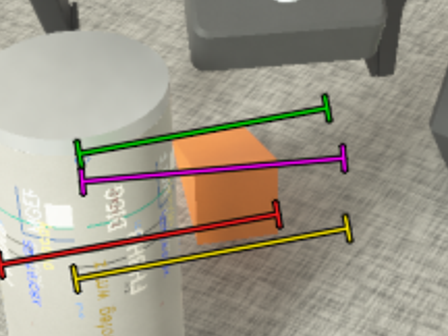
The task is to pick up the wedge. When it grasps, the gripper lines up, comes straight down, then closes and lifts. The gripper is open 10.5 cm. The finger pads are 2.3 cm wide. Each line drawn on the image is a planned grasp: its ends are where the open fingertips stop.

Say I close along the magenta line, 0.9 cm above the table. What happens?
It's held firmly, and lifts cleanly.
